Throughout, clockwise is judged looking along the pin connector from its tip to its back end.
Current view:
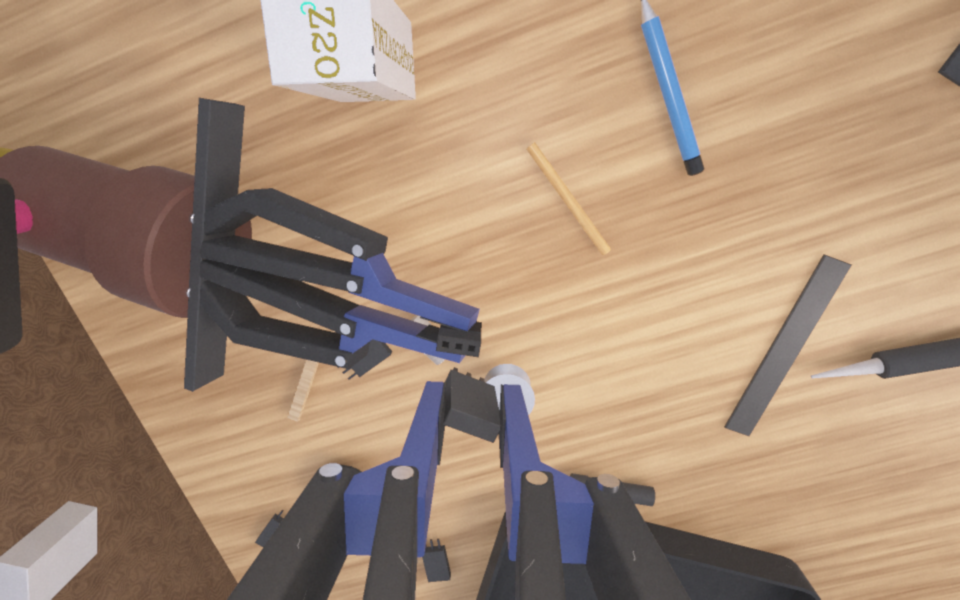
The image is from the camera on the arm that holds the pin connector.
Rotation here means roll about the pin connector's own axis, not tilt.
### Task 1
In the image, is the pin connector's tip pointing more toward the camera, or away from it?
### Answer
Away
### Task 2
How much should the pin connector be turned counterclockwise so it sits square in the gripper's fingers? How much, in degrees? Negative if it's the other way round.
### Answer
-22
